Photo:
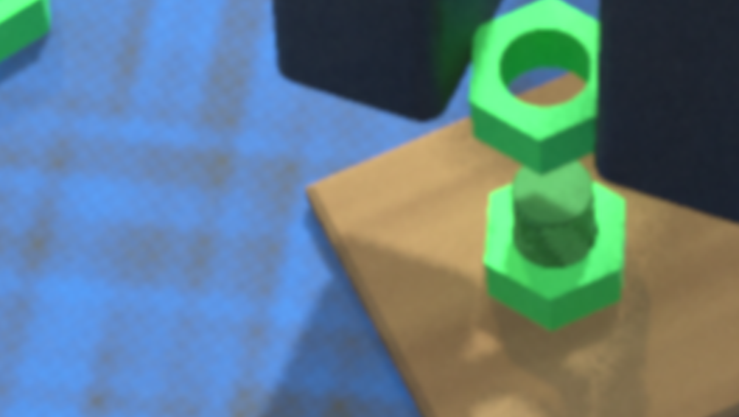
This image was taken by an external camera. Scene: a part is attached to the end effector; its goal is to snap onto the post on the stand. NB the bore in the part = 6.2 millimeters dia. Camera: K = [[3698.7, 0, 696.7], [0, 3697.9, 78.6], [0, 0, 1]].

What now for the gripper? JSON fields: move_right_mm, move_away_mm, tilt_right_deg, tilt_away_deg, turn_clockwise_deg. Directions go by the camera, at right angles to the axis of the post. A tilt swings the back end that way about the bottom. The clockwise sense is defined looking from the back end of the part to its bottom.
{"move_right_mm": 0.0, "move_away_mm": 0.0, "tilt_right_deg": 0, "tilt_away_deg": 0, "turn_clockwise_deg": 0}
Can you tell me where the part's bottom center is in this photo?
(547, 107)
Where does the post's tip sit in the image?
(552, 189)
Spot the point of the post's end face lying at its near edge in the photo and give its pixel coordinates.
(554, 225)
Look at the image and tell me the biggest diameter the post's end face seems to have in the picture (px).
83 px
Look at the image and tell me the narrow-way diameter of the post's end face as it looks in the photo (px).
72 px
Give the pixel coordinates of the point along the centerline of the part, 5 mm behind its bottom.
(545, 67)
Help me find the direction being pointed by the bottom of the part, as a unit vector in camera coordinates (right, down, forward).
[0.00, 0.52, 0.85]
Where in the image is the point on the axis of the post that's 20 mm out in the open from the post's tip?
(543, 35)
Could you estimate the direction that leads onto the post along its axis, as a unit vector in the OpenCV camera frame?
[0.00, 0.53, 0.85]
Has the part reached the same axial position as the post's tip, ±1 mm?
no
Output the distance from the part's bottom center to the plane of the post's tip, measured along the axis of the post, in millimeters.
11.0 mm
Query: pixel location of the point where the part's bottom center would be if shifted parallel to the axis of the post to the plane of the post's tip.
(552, 189)
